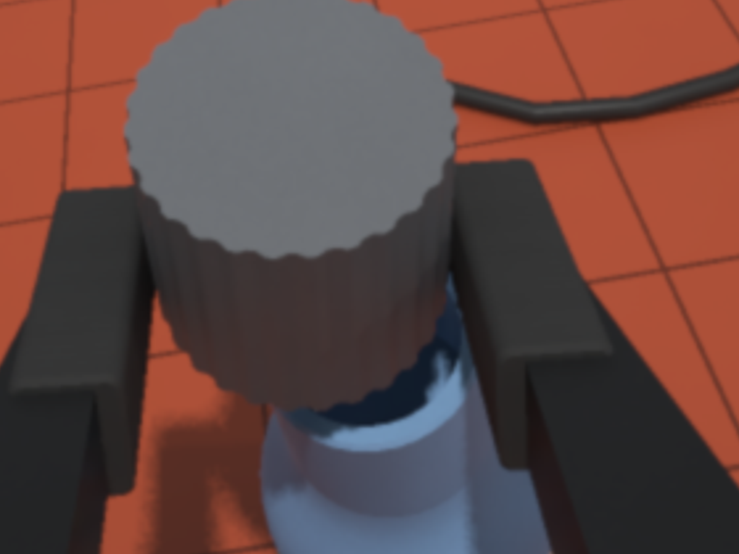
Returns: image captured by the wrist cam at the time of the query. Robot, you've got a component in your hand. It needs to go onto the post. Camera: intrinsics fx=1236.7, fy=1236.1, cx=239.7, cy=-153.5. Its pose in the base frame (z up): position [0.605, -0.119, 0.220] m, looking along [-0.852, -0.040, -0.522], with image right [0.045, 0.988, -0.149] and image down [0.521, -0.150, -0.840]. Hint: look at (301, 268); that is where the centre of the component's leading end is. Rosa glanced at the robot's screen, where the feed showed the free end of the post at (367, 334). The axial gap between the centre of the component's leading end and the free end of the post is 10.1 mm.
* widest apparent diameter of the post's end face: 219 px
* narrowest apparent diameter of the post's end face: 203 px
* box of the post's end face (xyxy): [261, 238, 478, 443]
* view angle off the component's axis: 32°
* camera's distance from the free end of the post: 14.9 cm
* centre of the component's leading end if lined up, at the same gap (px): (352, 284)
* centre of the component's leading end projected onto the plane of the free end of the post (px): (317, 318)
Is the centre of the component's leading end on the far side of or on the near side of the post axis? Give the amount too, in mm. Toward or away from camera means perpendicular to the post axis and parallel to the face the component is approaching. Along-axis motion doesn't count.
far side, 3.8 mm
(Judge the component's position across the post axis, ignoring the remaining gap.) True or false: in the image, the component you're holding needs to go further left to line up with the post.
False
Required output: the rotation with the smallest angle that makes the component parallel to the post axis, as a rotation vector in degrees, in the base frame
[8, -2, -1]
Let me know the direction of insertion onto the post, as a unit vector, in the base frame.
[-0.11, 0.07, -0.99]
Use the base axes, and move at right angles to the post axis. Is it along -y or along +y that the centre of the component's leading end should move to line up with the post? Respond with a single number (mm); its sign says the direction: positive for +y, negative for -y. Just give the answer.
5.3
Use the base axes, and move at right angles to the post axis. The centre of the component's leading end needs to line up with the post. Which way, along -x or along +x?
+x
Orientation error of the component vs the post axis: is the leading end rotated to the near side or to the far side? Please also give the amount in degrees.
far side, 3°
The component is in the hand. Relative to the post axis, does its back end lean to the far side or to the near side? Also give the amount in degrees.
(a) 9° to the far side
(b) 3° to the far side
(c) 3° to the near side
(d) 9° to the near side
c
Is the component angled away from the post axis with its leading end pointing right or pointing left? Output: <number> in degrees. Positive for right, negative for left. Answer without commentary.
-8
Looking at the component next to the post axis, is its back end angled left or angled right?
right
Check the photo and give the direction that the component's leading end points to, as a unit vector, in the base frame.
[-0.14, -0.07, -0.99]
